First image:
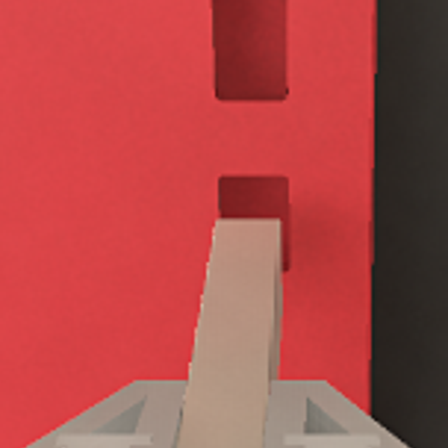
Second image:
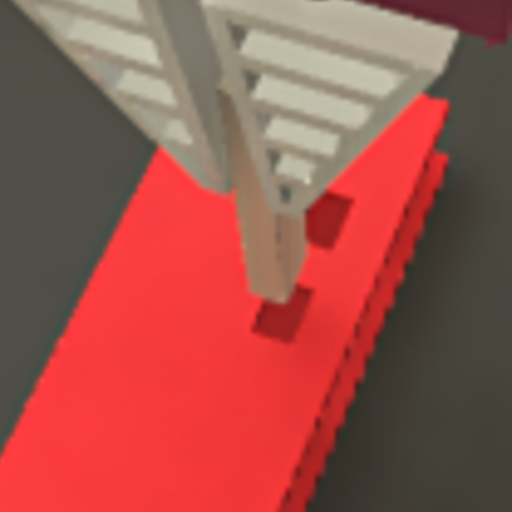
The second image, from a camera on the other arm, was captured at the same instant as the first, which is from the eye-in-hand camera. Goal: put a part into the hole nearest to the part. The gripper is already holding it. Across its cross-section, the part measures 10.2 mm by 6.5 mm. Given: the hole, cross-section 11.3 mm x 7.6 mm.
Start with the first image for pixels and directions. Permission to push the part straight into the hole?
Yes. It's lined up and straight, so guide it straight in.
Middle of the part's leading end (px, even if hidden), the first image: (249, 264)
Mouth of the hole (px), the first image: (254, 224)
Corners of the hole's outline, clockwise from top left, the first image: (217, 174), (289, 174), (290, 273), (221, 273)
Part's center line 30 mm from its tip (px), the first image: (233, 410)
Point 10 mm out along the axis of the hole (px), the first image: (250, 262)
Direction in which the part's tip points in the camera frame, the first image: [0.00, -0.47, 0.88]
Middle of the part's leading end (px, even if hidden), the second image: (279, 275)
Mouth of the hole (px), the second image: (282, 310)
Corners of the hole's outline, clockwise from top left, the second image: (274, 276), (315, 289), (291, 345), (249, 331)
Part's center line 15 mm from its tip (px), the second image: (273, 228)
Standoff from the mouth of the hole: 11.6 mm
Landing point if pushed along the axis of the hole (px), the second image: (283, 308)
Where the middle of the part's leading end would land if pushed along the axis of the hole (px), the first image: (254, 221)
